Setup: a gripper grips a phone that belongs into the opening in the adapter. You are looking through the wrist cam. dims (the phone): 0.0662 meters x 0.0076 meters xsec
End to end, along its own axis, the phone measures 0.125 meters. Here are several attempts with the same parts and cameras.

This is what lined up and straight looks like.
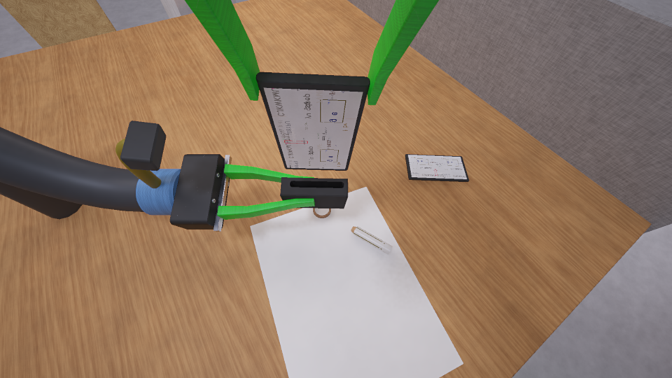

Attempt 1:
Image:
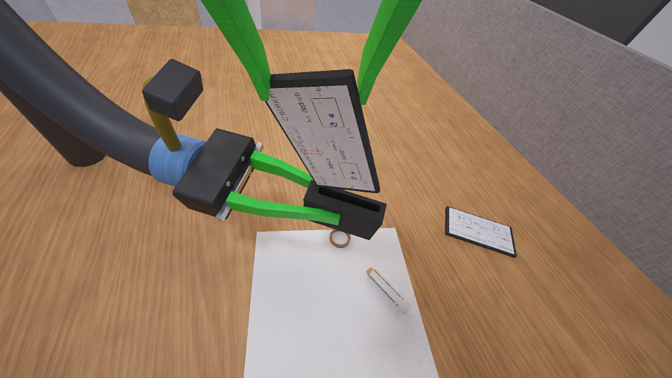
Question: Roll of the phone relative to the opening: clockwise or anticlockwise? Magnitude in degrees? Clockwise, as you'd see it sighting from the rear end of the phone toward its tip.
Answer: 1° anticlockwise
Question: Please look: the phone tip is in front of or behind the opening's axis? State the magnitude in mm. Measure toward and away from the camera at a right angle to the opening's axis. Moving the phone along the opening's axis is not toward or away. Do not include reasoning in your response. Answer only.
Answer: 5 mm behind
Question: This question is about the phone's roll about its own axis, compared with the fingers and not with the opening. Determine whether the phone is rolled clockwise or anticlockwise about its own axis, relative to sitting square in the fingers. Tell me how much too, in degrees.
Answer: 17° clockwise
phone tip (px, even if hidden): (347, 187)
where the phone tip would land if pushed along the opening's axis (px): (345, 193)
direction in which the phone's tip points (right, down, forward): [0.26, 0.51, 0.82]
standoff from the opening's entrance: 15 mm
